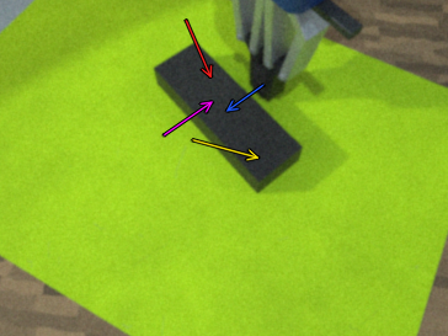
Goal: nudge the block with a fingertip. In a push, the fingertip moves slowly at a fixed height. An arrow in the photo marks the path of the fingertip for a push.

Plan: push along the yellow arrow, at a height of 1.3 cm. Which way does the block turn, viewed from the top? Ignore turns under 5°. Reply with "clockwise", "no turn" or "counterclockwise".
counterclockwise
